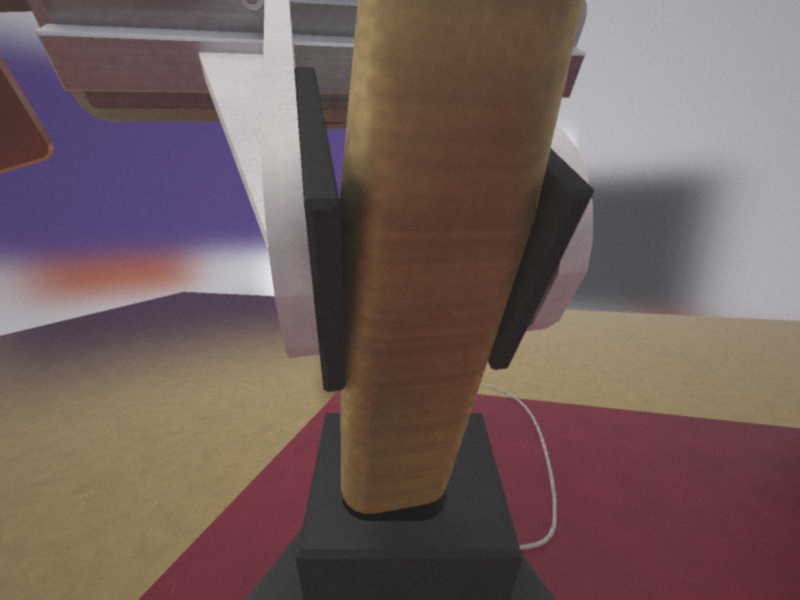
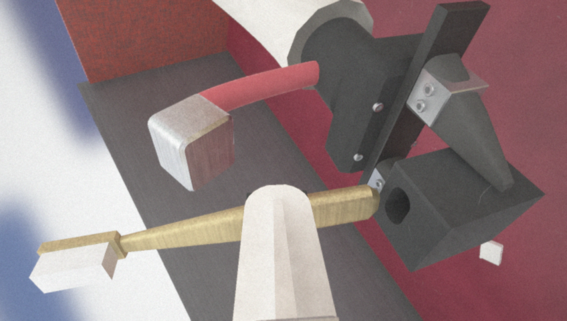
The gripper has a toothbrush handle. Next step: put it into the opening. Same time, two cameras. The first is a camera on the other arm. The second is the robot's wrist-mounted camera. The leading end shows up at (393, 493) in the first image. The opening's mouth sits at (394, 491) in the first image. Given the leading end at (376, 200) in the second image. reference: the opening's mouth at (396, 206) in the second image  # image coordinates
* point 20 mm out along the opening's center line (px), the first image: (395, 405)
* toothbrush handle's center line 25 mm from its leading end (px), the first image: (409, 388)
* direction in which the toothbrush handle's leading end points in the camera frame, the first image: [-0.08, 0.79, 0.61]
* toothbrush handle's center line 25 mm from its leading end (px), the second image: (315, 210)
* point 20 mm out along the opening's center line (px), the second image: (352, 220)
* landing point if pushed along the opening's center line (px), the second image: (389, 196)
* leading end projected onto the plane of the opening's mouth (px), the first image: (392, 519)
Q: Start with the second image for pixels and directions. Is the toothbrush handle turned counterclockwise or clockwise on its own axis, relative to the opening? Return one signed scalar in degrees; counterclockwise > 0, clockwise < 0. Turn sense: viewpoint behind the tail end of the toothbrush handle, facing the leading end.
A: 11.7
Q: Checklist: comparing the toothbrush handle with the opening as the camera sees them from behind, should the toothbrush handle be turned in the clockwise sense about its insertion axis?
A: Yes
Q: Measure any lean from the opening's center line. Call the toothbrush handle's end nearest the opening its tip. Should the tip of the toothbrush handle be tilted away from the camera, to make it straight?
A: Yes
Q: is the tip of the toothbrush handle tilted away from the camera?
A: no
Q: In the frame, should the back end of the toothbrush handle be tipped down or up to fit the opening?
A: down
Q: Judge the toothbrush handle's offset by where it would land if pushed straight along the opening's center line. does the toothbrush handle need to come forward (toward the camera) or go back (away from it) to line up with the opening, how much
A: forward, 2 mm
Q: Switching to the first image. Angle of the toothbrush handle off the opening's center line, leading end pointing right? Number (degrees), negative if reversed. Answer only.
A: -4.1
